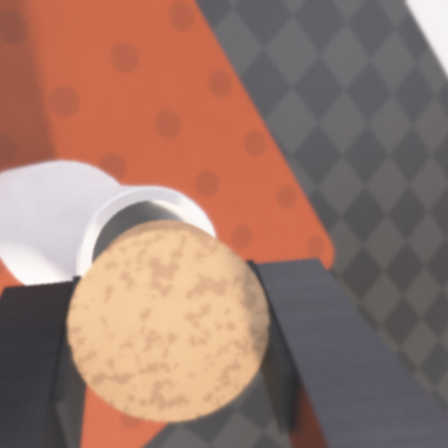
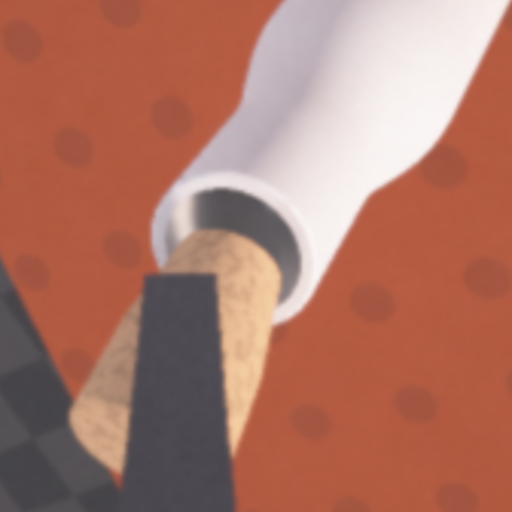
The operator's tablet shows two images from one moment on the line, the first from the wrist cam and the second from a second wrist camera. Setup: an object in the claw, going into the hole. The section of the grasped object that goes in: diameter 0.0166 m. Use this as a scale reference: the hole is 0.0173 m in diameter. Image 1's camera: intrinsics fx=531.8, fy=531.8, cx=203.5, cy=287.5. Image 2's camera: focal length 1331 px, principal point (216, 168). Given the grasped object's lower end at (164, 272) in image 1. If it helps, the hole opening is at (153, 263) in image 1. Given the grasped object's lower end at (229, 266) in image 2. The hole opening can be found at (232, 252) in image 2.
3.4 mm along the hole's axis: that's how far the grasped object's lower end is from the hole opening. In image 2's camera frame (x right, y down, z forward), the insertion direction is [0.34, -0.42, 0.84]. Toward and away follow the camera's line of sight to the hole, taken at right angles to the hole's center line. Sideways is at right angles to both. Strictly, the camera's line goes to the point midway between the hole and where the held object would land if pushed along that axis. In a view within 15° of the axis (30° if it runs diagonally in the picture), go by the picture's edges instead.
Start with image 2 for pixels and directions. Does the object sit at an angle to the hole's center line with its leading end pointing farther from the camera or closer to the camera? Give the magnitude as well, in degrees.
Closer, 19°

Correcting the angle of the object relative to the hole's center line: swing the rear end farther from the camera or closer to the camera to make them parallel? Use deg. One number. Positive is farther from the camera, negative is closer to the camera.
-19

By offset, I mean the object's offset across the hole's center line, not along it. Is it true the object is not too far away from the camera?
Yes
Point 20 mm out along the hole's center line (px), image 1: (218, 288)
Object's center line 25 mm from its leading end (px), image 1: (170, 329)
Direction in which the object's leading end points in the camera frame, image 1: [-0.09, -0.23, 0.97]
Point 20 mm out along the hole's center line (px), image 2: (169, 342)
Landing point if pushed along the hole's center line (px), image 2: (239, 252)
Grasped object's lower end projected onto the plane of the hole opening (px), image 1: (155, 268)

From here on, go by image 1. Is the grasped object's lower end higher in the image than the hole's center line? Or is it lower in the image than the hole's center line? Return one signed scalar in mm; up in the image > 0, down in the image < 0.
-0.6

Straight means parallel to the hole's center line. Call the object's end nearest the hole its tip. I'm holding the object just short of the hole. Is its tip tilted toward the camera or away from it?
Away from the camera.
